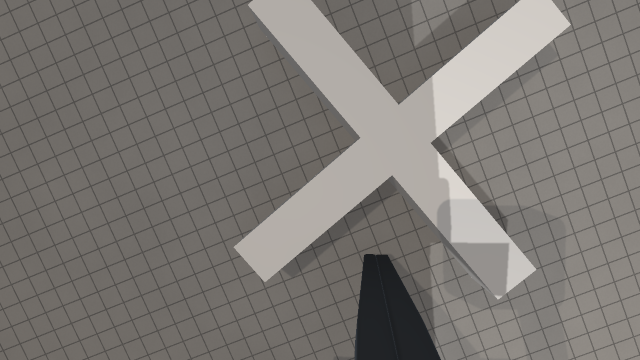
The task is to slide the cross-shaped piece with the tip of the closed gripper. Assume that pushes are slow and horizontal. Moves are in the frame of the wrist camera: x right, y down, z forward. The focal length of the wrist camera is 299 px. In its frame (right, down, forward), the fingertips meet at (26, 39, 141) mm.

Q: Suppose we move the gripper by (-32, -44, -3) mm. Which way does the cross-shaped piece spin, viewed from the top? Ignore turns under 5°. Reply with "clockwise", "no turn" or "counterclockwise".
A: clockwise

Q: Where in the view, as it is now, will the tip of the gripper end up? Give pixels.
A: (307, 168)

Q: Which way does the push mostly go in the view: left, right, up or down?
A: up

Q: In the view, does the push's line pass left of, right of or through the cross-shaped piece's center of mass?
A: Left of it

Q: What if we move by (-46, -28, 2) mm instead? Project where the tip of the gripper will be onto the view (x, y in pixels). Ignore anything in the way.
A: (277, 202)

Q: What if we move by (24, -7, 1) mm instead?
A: (425, 247)
